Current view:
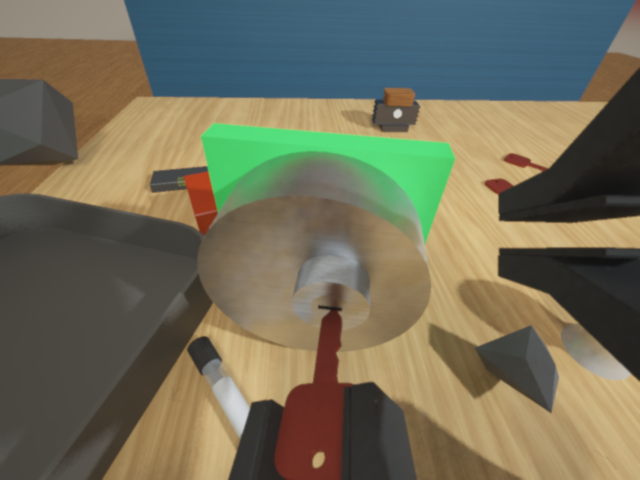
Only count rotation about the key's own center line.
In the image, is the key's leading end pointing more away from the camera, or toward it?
away
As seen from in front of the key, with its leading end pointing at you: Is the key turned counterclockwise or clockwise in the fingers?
counterclockwise
